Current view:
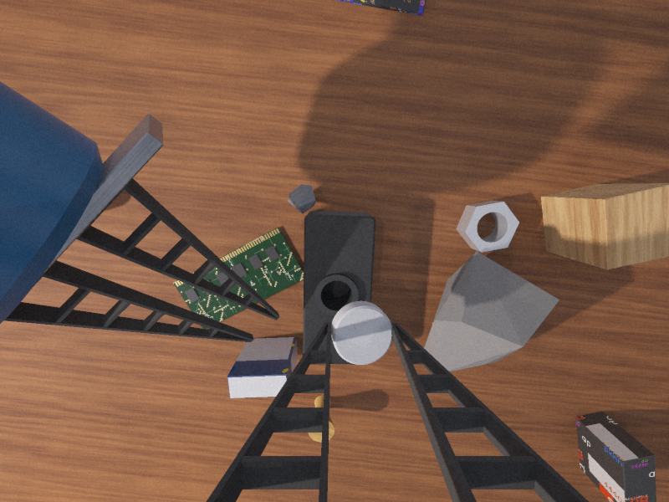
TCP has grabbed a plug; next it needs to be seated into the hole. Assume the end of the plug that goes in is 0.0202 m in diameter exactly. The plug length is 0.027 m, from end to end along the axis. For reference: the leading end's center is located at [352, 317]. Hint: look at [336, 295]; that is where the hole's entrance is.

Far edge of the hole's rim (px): [337, 310]
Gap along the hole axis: 36.3 mm
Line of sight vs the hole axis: 20 degrees
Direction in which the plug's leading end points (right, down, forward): [-0.13, -0.12, 0.98]
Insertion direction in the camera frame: [0.00, -0.20, 0.98]
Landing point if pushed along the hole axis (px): [349, 294]

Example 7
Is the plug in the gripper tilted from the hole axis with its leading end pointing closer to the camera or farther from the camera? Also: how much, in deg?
Farther, 4 degrees
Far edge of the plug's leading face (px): [354, 331]
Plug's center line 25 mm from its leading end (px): [362, 335]
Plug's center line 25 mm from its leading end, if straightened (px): [355, 339]
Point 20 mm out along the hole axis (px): [336, 307]

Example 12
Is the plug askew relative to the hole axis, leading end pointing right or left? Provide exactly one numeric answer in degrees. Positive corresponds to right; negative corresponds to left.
-8
